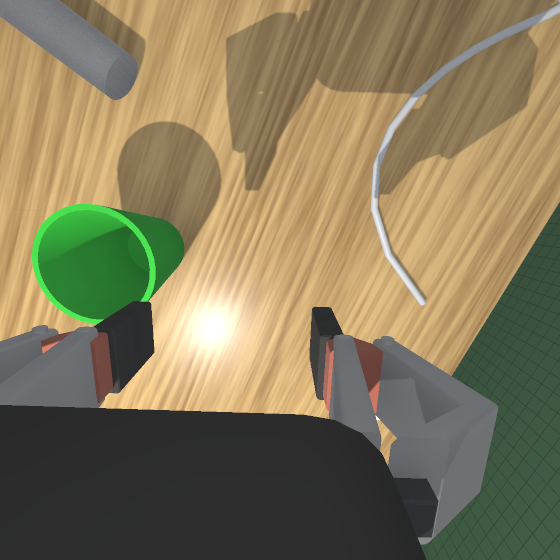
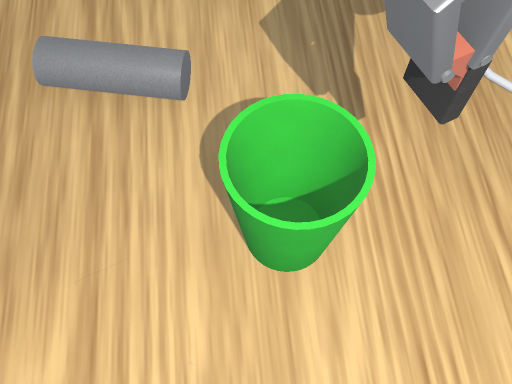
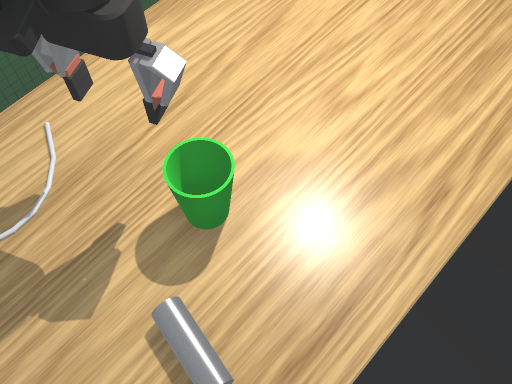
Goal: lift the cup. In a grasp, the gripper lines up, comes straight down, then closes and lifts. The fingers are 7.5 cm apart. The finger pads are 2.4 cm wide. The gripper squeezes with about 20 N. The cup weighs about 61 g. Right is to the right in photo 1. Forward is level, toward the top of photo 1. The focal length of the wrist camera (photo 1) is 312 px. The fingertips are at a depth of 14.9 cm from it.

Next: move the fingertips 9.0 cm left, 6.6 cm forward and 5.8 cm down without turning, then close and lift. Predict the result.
It slips out as the fingers close.

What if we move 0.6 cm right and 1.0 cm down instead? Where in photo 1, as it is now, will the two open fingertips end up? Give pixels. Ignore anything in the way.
(172, 320) and (320, 325)

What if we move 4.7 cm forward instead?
(143, 229) and (312, 234)
